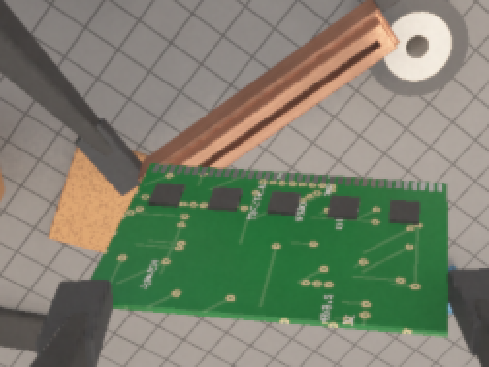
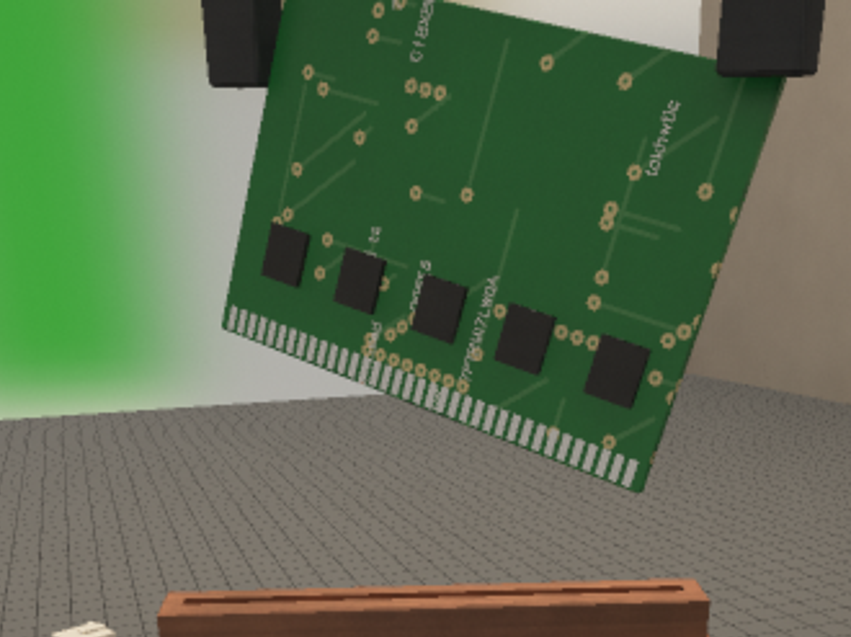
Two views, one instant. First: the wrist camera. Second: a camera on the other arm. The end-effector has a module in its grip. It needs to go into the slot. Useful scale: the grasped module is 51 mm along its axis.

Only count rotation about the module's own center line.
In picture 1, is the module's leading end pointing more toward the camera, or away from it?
Away
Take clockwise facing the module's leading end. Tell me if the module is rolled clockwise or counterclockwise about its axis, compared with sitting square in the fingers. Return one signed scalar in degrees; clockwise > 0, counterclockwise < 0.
2
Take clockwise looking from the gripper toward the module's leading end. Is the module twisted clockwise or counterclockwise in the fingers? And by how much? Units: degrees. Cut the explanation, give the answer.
2 degrees counterclockwise
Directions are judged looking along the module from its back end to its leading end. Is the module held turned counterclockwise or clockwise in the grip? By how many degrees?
2 degrees counterclockwise
